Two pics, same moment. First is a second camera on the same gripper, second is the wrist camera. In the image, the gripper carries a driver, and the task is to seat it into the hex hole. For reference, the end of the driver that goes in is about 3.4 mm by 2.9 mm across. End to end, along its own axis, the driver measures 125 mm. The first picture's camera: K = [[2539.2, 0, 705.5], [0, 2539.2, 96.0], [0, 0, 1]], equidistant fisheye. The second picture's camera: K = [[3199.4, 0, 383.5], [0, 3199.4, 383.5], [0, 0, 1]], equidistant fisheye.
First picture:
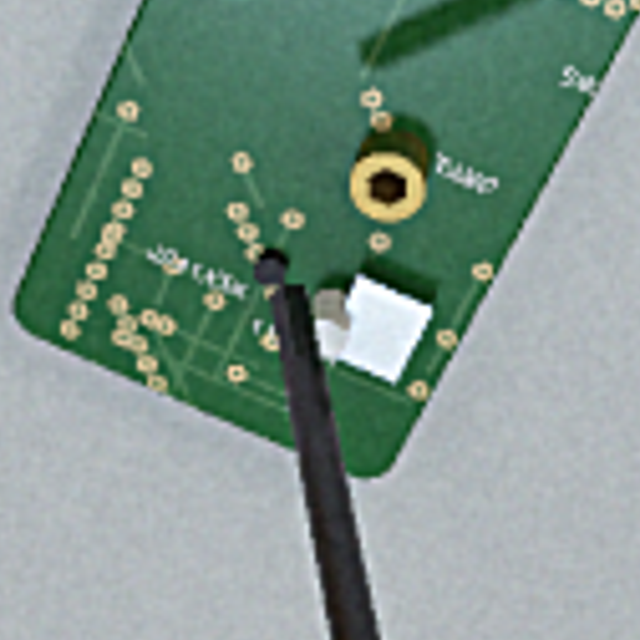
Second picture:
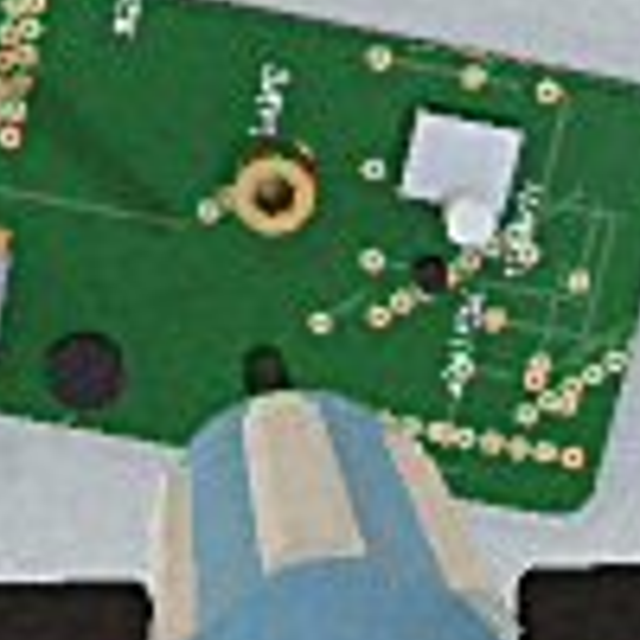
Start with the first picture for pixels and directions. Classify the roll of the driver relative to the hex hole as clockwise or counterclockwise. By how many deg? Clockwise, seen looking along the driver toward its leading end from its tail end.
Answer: Hard to tell from this view: probably between 4 degrees clockwise and 31 degrees counterclockwise. I'd look again from closer, or from another side.
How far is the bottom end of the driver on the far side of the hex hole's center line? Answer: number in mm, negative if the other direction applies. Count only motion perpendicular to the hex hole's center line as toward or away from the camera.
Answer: -0.6
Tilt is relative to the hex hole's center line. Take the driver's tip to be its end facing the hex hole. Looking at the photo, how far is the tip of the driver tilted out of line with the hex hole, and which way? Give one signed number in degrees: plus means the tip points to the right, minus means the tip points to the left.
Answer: -15°
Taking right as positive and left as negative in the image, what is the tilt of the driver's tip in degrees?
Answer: -15°
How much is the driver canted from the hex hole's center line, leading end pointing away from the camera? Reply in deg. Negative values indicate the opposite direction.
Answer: -2
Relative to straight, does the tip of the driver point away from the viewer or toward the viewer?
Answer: toward
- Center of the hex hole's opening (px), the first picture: (387, 187)
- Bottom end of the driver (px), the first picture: (289, 297)
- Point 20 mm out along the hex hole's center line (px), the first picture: (358, 301)
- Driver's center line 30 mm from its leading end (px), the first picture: (336, 541)
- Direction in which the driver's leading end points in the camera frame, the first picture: [-0.24, -0.51, 0.83]
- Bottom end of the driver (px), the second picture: (262, 362)
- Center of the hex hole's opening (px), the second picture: (274, 195)
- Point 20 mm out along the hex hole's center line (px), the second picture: (272, 281)
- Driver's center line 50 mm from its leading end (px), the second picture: (285, 464)
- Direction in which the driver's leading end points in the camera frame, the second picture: [-0.06, -0.13, 0.99]
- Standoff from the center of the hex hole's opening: 23.2 mm
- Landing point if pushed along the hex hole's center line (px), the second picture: (265, 256)
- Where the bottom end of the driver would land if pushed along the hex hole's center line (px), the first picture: (329, 165)
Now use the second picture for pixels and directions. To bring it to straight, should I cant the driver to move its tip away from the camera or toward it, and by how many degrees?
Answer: Tip toward the camera, 15°
